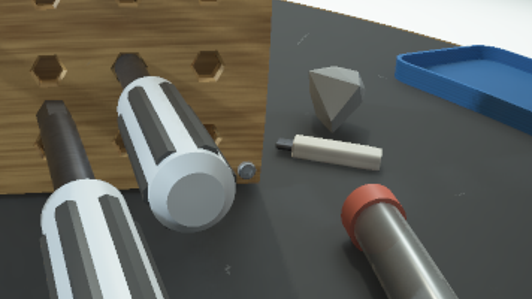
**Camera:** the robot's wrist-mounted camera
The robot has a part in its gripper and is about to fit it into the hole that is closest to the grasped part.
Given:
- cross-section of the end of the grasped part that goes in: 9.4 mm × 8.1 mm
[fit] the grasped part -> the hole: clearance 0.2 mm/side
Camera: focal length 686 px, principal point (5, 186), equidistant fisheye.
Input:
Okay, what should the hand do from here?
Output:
Swing the part's tail end 5° left and 6° to the near side, pivoting on its tip. Roll it 3° counterclockwise, as seen from its tail end. Move the part 0.7 mm to the near side. Then push it straight in.

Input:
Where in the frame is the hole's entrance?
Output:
(48, 71)

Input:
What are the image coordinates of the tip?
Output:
(53, 113)

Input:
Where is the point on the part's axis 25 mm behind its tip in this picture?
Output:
(66, 156)

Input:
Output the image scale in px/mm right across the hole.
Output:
3.1

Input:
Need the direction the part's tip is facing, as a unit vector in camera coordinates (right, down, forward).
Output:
[-0.06, -0.50, 0.86]

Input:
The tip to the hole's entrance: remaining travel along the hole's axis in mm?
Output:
39.6 mm

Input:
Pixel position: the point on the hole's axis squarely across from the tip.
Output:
(52, 110)

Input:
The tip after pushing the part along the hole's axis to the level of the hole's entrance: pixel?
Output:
(48, 73)

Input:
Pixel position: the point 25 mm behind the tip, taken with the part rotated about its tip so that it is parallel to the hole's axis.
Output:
(56, 148)
